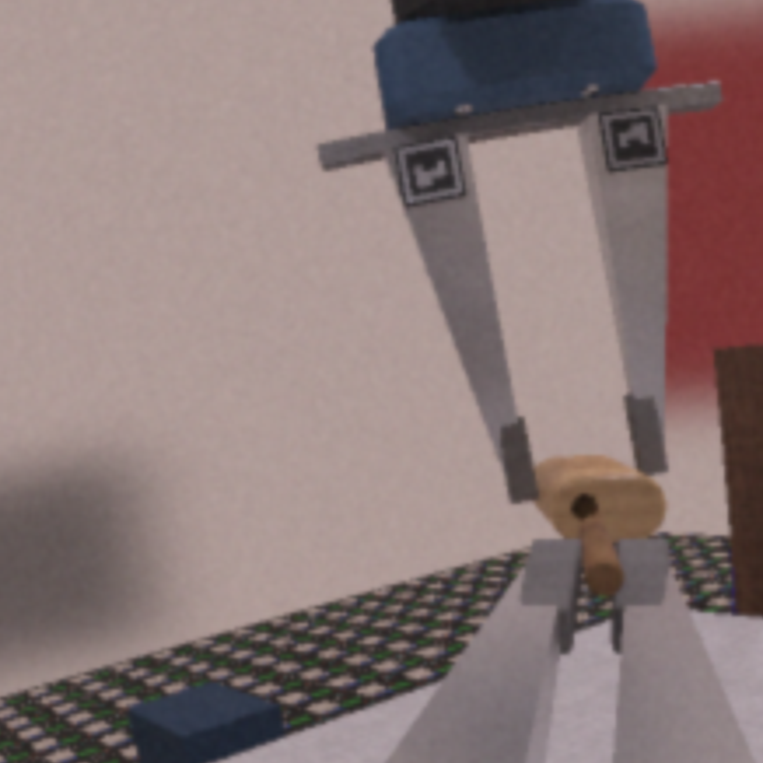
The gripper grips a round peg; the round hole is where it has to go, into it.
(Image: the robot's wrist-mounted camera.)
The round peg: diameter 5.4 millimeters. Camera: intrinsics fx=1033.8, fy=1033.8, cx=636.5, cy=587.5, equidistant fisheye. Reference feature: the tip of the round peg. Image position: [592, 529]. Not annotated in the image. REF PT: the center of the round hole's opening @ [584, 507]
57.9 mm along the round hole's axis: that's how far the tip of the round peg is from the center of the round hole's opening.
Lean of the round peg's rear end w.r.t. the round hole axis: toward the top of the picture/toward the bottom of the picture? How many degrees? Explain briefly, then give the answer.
Leading end at [592, 529]
50 mm back along its center line: [600, 562]
If it were straight, that would be at [647, 581]
The difference has a component of 20.6 px toward the top of the picture
At about 6.43 px/mm, that's 20.6 / 6.43 = 3.2 mm
Its rear end leans asin(3.2 / 50) = 4° that way, so its leading end points toward the bottom of the picture
Answer: up, 4°
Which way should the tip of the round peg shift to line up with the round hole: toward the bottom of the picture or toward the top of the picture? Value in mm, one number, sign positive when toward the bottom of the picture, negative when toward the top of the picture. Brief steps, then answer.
Leading end at [592, 529], round hole at [584, 507]
Gap along the axis ≈ 57.9 mm
Pushed straight in, it lands at [553, 493]
Its miss has a component of 15.1 px toward the top of the picture
Scale that way ≈ 3.88 px/mm
Offset = 15.1 / 3.88 = 3.9 mm
Answer: 3.9
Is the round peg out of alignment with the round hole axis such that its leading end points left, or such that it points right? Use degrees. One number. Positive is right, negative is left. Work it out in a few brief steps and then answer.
Leading end at [592, 529]
50 mm back along its center line: [600, 562]
If it were straight, that would be at [647, 581]
The difference has a component of 45.5 px left
At about 6.44 px/mm, that's 45.5 / 6.44 = 7.1 mm
Its rear end leans asin(7.1 / 50) = 8° that way, so its leading end points right
Answer: 8
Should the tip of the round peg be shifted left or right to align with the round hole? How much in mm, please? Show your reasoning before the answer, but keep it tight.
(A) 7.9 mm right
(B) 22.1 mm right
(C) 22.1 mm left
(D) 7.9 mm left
Leading end at [592, 529], round hole at [584, 507]
Gap along the axis ≈ 57.9 mm
Pushed straight in, it lands at [553, 493]
Its miss has a component of 30.7 px left
Scale that way ≈ 3.88 px/mm
Offset = 30.7 / 3.88 = 7.9 mm
Answer: A
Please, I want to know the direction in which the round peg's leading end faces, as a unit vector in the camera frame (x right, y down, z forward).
[-0.07, -0.16, 0.99]
